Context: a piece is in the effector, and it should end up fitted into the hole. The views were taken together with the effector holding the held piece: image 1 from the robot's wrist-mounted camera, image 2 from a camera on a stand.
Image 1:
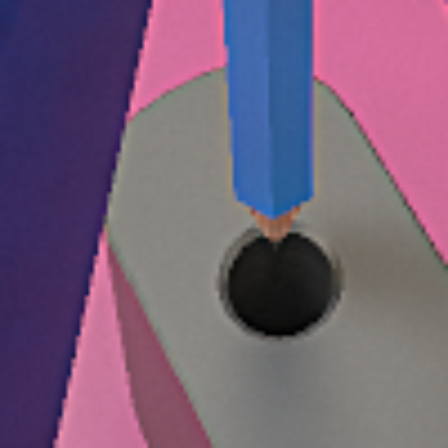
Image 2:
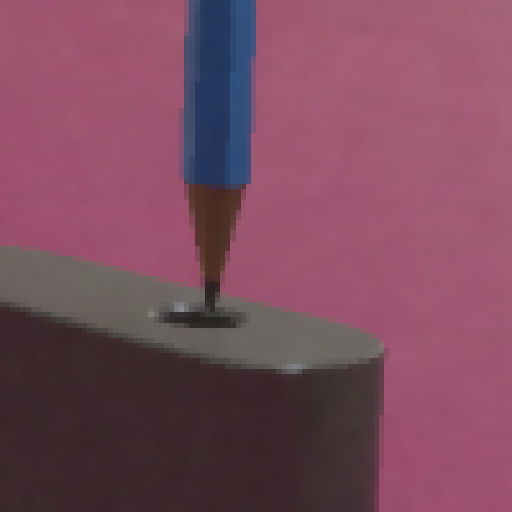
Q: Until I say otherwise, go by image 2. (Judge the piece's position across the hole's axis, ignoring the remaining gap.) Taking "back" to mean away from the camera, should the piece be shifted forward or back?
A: back
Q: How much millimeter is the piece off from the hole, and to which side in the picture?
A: 1.4 mm to the right
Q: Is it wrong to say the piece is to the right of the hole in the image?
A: No
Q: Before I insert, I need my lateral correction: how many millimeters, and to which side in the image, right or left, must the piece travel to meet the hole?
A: 1.4 mm, left
